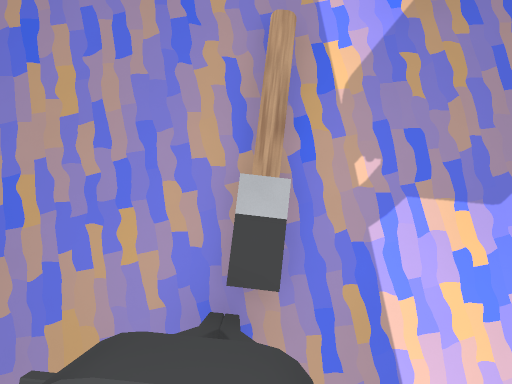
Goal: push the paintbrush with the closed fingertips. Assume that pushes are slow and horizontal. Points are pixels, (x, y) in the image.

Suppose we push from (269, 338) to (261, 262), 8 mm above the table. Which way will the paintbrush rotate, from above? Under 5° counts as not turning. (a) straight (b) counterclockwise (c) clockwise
a
